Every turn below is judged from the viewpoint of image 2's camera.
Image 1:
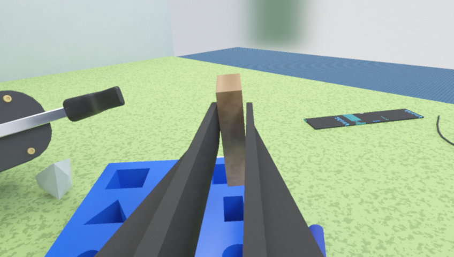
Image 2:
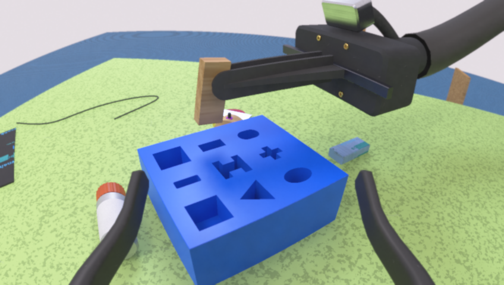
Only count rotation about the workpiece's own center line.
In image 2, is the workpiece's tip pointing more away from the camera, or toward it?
Away

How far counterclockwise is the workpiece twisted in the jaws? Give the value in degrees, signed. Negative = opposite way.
3.9
